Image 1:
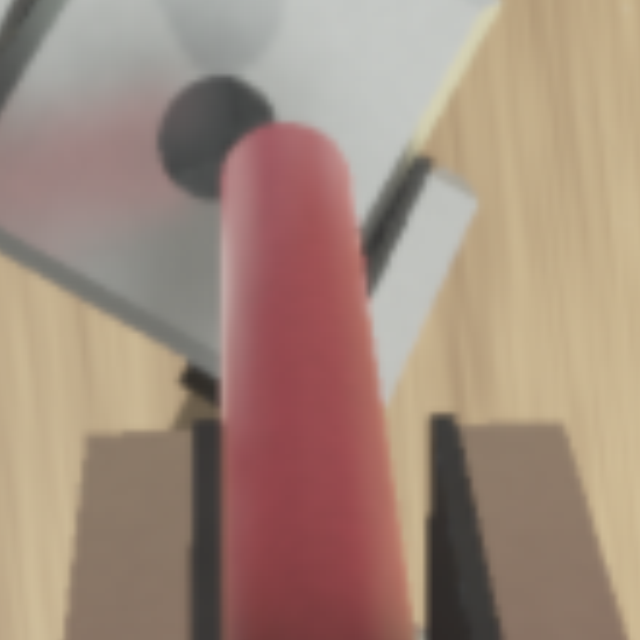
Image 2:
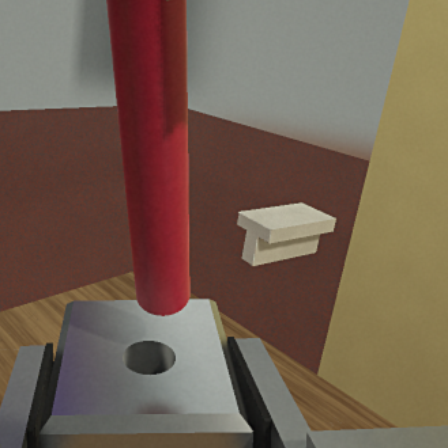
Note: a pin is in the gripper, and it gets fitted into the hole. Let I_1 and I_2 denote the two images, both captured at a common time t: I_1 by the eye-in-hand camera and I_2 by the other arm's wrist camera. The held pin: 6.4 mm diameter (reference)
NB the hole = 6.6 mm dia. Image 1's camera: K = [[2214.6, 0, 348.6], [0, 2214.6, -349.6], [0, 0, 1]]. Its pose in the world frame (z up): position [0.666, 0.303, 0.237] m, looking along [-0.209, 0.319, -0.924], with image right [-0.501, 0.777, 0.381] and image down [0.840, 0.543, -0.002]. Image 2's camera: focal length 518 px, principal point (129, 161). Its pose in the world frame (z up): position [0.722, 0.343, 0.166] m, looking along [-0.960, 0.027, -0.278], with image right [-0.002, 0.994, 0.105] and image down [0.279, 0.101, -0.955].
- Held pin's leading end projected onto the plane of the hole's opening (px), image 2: (162, 357)
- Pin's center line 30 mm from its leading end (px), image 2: (149, 60)
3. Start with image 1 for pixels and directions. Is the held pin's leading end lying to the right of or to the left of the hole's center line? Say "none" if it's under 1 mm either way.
Right
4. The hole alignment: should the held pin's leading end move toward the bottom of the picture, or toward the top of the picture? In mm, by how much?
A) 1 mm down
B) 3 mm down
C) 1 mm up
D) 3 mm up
C
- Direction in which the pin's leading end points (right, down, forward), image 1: [-0.06, -0.18, 0.98]
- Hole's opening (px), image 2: (149, 356)
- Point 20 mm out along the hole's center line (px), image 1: (320, 204)
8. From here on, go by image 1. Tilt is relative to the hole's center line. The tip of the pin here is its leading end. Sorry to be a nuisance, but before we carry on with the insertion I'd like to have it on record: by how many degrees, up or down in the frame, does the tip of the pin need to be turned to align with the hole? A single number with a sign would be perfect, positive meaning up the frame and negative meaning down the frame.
-14°
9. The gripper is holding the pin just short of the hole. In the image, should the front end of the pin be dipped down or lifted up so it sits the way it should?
down
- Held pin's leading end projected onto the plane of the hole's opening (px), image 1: (243, 155)
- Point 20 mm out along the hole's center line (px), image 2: (148, 206)
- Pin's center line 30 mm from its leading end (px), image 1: (311, 528)
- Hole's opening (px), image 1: (218, 138)
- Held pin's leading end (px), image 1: (286, 183)
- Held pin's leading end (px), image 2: (162, 294)
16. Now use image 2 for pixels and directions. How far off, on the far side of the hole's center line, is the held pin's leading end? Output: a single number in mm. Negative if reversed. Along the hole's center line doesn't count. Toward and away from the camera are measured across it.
0
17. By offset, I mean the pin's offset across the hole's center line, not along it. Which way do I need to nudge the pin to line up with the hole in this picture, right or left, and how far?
Left, 2 mm
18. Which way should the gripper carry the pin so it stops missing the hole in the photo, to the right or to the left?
It should carry it to the left.
